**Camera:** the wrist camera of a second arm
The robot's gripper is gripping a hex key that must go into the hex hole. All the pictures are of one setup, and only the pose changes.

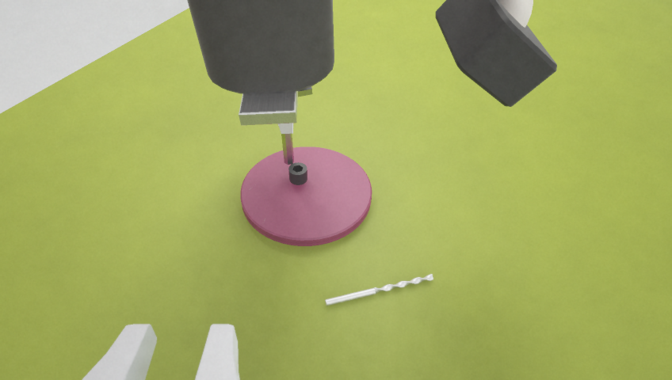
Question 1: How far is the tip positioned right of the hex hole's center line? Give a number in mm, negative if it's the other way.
-5.0
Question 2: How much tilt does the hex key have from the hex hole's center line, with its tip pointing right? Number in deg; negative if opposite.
+1
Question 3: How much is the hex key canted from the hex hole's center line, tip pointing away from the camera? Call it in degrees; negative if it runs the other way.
-5
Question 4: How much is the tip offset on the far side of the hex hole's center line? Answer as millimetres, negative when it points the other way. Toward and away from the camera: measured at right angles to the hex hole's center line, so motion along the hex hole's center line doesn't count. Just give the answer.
+5.8
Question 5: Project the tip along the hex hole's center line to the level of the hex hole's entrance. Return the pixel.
(289, 162)

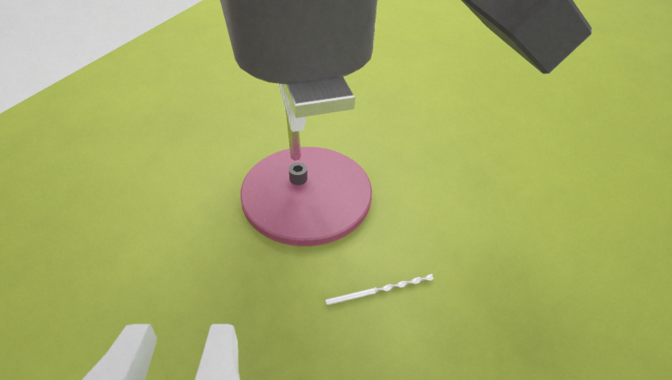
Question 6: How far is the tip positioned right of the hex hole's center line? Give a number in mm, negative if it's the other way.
-0.8
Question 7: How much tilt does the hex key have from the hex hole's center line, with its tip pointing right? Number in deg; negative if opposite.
+1
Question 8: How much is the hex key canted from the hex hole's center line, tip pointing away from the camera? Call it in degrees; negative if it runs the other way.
+3
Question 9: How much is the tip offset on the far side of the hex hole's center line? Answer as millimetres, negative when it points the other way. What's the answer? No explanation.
-2.6
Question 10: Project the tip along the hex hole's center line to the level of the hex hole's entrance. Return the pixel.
(296, 171)

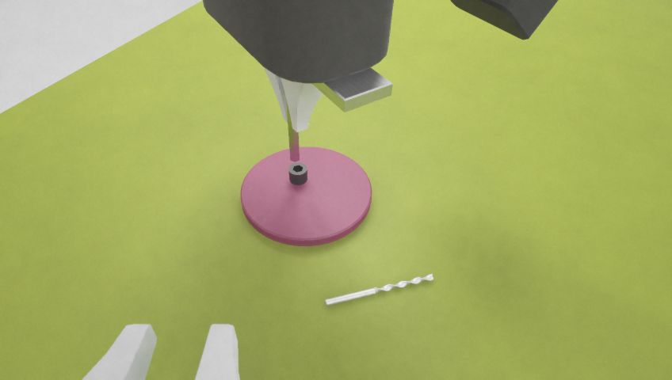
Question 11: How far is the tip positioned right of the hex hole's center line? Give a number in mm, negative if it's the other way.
-1.4
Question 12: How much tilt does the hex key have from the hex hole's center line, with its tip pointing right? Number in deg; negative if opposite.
0
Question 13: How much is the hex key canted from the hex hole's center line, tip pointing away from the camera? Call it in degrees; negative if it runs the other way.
+2
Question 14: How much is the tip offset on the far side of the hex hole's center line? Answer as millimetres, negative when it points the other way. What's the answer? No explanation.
-2.0
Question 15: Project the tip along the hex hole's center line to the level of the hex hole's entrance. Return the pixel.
(295, 171)

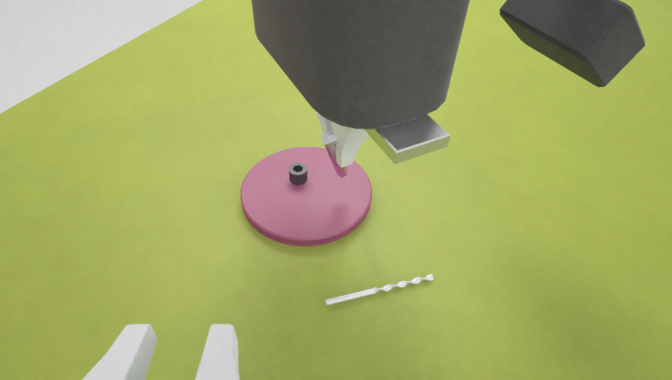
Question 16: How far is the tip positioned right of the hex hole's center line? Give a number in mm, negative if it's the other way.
+26.2
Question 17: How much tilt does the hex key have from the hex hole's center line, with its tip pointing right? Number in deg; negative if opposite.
+11
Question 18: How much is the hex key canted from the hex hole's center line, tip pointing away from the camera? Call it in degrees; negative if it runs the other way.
+26
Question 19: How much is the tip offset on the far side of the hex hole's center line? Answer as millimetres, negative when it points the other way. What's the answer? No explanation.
-12.0
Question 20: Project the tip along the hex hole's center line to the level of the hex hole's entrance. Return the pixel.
(341, 182)

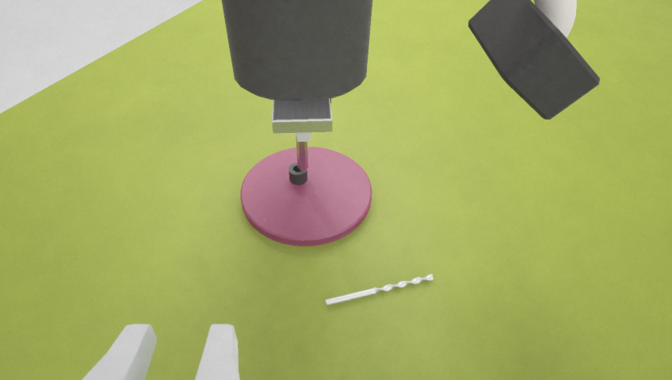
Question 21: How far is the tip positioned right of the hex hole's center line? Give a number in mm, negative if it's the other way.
+3.0
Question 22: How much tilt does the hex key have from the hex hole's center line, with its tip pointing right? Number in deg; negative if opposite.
0
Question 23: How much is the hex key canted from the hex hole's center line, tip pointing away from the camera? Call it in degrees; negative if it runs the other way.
0
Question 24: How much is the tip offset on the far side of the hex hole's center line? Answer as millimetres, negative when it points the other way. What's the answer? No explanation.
-3.0
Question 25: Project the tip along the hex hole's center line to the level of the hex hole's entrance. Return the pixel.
(303, 171)

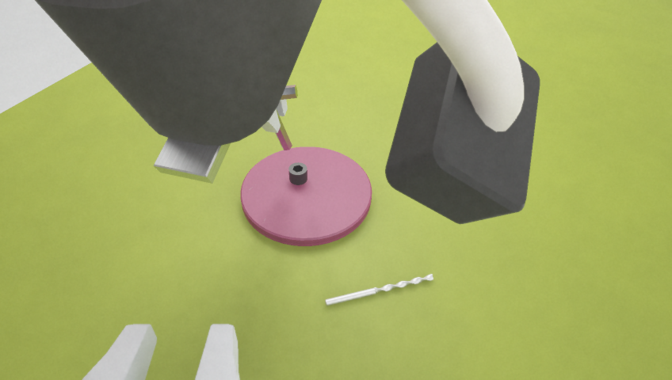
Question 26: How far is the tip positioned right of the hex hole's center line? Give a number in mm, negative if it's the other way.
-5.4
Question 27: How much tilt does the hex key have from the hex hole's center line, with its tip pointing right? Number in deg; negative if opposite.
+12
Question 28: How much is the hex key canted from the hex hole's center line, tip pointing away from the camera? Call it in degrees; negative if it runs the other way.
+17
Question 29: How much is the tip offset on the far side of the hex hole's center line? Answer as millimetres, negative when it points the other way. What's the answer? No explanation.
-1.2
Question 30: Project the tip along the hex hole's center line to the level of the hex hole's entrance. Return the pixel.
(288, 170)

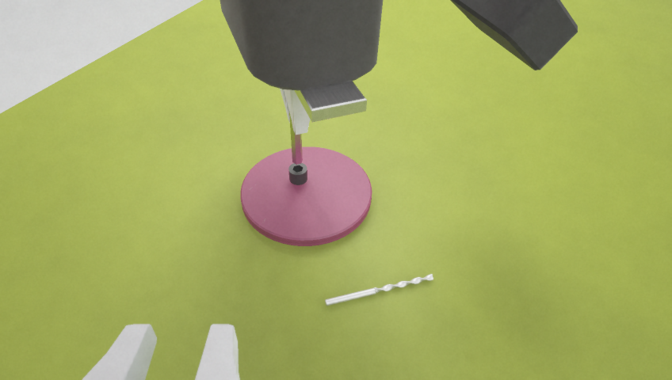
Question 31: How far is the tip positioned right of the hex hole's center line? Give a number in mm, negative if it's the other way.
0.0
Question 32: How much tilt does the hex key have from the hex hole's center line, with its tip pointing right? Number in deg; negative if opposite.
0
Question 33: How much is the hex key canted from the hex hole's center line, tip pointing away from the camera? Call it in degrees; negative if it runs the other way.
0
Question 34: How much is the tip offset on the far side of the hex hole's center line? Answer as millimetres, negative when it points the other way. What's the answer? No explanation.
0.0
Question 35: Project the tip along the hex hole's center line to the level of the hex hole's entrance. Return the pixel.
(297, 168)

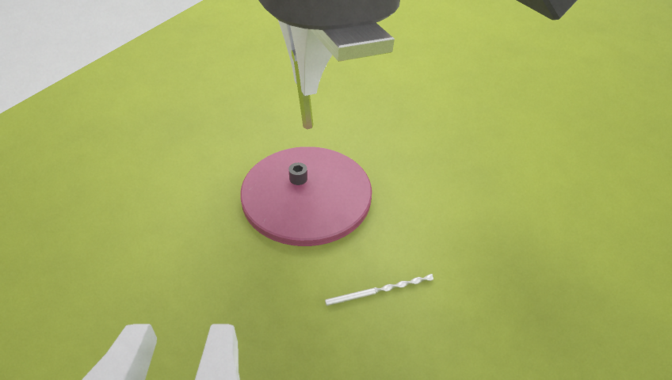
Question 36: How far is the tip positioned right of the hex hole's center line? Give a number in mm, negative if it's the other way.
+7.1
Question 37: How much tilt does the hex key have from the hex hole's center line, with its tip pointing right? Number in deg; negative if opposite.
+5
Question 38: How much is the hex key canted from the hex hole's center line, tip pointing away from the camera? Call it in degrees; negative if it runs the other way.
+2
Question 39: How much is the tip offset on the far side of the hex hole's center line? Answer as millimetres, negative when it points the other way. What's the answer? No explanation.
+7.2
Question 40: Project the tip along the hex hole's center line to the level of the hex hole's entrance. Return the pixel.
(309, 160)
